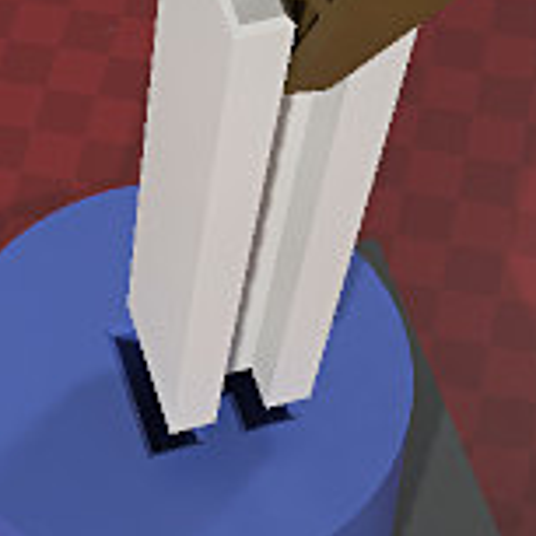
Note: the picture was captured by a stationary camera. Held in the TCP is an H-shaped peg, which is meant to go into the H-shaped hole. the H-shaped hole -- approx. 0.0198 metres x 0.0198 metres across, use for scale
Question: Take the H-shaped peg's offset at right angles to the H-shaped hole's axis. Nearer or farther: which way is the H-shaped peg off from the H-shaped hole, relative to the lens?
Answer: Nearer

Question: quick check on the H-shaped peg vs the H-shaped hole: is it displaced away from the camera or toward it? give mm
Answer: toward the camera, 2.2 mm

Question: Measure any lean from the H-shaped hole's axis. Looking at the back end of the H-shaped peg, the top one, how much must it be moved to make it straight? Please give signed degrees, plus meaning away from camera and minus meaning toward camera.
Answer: +7.0°

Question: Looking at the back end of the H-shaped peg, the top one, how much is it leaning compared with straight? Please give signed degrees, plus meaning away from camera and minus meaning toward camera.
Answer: -7.0°

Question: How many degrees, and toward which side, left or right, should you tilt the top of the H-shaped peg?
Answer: 4.2 degrees, left

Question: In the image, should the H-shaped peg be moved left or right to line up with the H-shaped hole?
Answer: Left

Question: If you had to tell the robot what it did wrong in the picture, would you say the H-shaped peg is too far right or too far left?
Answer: I'd say it's too far right.

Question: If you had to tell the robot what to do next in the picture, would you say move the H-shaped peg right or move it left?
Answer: I'd say move it left.
